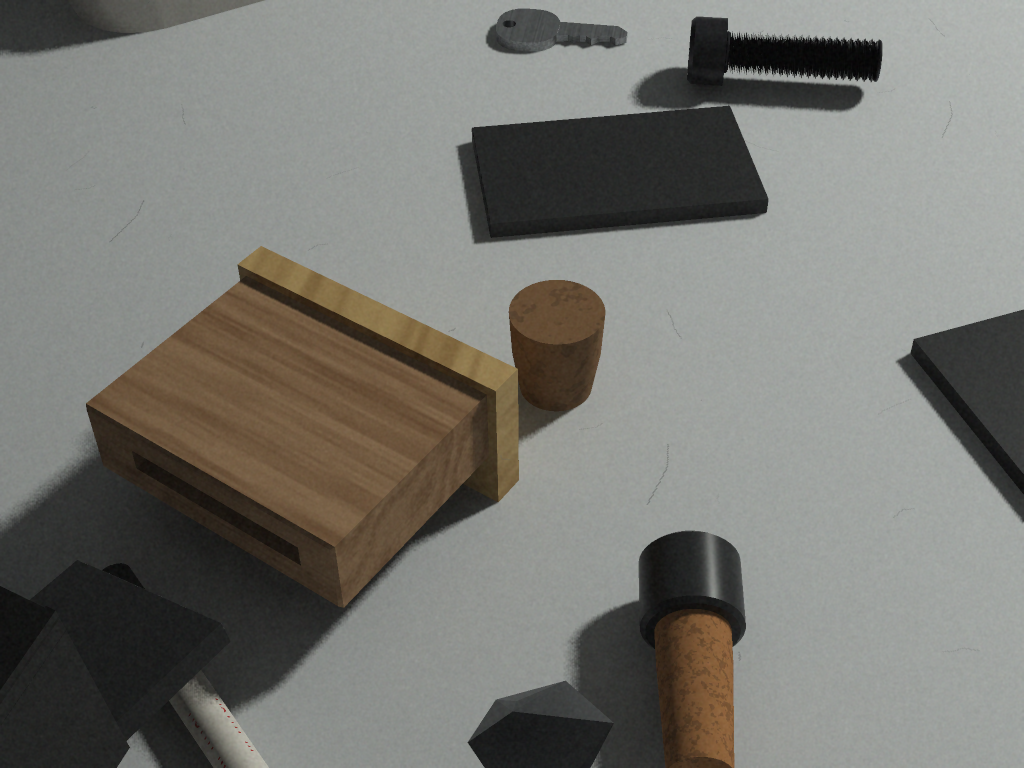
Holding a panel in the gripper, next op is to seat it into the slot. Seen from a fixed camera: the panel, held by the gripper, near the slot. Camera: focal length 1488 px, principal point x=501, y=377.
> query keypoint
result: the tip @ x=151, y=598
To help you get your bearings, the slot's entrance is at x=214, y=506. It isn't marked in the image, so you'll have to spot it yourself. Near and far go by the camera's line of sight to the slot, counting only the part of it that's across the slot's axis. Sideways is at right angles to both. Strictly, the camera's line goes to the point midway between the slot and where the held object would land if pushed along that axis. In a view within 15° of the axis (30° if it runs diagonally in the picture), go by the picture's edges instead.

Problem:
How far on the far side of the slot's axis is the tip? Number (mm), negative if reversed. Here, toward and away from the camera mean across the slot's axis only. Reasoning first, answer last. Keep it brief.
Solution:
Tip at x=151, y=598, slot at x=214, y=506
Gap along the axis ≈ 22.0 mm
Pushed straight in, it lands at x=234, y=521
Its miss has a component of 4.7 px toward the camera
Scale that way ≈ 2.19 px/mm
Offset = 4.7 / 2.19 = 2.1 mm
=> -2.1
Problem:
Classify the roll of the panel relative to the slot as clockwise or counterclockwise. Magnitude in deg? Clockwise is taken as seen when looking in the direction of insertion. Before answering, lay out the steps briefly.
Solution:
Across its tip, its midline runs from x=146, y=589 to x=155, y=607
Matched to the slot, that would run from x=149, y=590 to x=153, y=605
So it's rolled about 17° counterclockwise
=> 17° counterclockwise
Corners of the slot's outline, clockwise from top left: x=131, y=450, x=297, y=547, x=301, y=565, x=136, y=468
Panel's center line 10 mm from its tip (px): x=109, y=635
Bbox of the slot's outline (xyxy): [131, 450, 301, 565]
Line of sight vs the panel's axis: 71°
